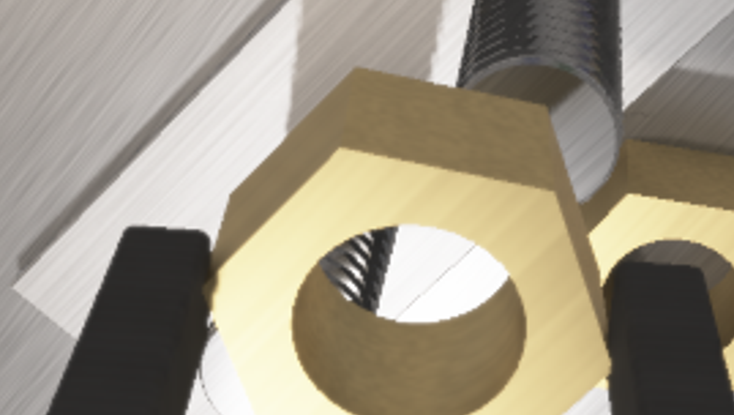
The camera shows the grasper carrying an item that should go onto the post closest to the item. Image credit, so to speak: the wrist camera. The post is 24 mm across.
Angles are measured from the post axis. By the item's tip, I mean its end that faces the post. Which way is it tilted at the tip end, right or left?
left
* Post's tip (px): (533, 139)
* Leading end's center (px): (416, 230)
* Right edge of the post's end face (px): (614, 153)
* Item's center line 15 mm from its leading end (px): (410, 301)
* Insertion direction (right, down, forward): [0.10, -0.32, 0.94]
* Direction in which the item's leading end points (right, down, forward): [0.02, -0.32, 0.95]
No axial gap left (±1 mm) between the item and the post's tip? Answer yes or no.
No
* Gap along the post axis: 25.6 mm
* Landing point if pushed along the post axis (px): (438, 132)
